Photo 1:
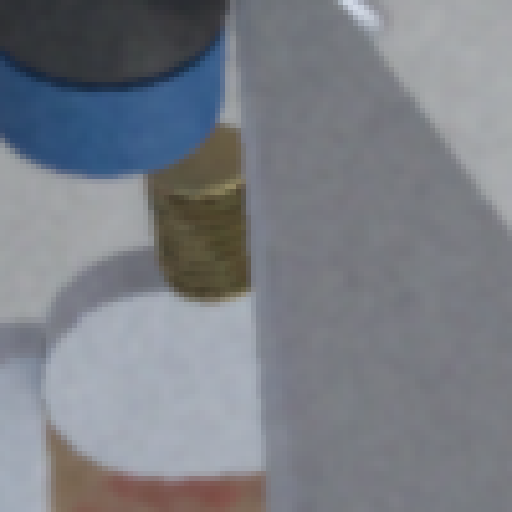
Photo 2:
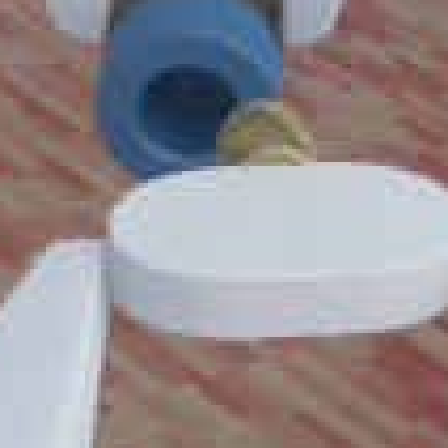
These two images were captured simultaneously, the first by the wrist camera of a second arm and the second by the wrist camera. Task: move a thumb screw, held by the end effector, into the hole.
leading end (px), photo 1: [200, 154]
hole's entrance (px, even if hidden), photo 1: [102, 91]
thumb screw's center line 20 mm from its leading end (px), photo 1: [221, 330]
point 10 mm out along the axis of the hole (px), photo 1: [102, 174]
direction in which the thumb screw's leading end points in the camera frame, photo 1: [-0.12, -0.83, -0.54]
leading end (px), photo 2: [262, 142]
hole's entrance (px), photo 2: [187, 116]
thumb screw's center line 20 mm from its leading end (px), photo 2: [283, 227]
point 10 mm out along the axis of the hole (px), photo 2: [182, 167]
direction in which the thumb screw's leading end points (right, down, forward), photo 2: [-0.11, -0.47, 0.87]
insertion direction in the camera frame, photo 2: [0.01, -0.60, 0.80]
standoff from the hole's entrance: 6 mm
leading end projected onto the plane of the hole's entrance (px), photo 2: [264, 110]
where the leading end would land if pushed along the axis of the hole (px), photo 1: [202, 99]

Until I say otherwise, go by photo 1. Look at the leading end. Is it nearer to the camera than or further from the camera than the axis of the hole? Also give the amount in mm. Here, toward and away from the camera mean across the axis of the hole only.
1 mm nearer

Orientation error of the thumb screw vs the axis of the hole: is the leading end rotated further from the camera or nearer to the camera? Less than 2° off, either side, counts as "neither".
further

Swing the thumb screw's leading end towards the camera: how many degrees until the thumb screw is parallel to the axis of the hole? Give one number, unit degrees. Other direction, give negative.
8.1

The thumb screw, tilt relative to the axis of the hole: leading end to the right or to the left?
left
